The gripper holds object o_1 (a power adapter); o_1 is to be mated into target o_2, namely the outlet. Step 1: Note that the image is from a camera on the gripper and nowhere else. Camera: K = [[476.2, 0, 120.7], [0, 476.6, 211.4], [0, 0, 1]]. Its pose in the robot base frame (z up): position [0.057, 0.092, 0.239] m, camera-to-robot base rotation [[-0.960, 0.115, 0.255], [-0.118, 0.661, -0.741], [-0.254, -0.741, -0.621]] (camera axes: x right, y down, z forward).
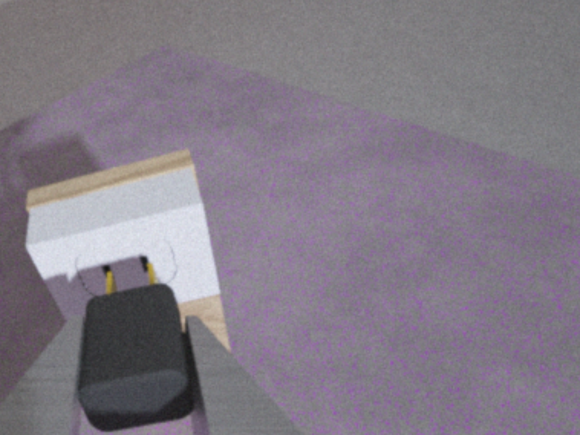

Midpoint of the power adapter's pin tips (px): (132, 274)
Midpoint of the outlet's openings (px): (126, 268)
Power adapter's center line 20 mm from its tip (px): (133, 320)
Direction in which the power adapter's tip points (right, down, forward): [0.00, -0.50, 0.87]
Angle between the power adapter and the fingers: 0.0°
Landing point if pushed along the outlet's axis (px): (129, 253)

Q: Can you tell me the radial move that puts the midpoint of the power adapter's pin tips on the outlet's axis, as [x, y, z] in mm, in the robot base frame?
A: [2.5, 0.5, -6.2]

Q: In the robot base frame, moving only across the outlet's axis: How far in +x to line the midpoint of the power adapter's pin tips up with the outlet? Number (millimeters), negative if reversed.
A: 2.5

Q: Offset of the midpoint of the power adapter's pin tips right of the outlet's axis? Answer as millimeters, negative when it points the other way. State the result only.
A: 1.5

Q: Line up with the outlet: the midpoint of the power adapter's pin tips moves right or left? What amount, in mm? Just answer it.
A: 1.5 mm left

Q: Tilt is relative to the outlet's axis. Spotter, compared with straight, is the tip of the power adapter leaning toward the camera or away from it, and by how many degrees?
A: Away from the camera, 9.3°

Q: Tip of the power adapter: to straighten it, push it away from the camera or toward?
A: Toward

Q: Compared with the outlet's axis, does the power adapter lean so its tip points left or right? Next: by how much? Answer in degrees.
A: 3.2° right

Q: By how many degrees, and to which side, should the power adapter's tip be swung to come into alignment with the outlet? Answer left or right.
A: 3.2 degrees, left

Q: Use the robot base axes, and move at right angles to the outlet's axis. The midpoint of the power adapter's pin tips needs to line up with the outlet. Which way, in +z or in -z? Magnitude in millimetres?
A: 6.2 mm -z

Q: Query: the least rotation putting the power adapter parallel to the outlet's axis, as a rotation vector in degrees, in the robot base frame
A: [-9, -2, 2]

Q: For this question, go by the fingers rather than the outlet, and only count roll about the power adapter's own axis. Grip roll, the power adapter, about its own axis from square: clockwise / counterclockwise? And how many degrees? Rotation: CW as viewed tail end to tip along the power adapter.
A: 15.6° counterclockwise

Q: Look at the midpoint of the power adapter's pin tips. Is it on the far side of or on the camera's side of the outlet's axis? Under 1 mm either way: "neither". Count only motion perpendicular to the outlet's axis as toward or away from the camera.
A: Camera's side

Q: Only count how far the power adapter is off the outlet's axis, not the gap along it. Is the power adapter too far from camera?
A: No

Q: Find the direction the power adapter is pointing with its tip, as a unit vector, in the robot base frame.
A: [0.16, -0.97, -0.17]
